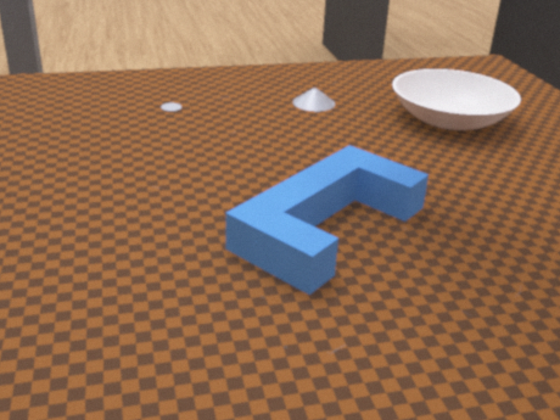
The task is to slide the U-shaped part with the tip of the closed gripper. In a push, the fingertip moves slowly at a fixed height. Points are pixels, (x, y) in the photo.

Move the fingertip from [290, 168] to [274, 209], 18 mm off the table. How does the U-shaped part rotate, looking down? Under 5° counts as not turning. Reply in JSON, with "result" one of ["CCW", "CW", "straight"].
{"result": "CCW"}
